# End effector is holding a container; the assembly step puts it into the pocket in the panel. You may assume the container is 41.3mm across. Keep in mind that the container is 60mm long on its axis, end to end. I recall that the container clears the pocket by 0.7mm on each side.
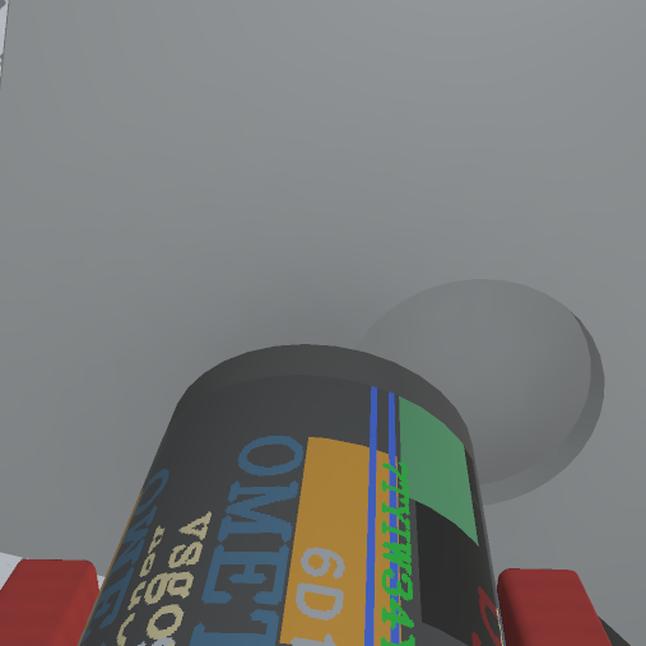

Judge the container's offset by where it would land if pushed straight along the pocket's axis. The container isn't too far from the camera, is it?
No, it isn't.
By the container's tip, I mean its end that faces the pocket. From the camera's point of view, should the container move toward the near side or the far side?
Toward the far side.
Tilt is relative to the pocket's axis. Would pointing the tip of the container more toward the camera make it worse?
Yes
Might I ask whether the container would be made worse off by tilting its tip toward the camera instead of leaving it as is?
Yes
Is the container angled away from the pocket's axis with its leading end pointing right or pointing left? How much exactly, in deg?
Right, 7°
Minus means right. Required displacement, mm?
-24 mm
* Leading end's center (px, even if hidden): (320, 447)
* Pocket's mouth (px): (471, 401)
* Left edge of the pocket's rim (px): (343, 422)
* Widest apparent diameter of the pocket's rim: 265 px
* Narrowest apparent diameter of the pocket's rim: 224 px
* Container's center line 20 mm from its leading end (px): (303, 595)
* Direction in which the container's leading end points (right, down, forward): [0.08, -0.54, 0.84]
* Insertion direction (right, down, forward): [0.02, -0.32, 0.95]
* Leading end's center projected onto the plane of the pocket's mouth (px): (322, 394)
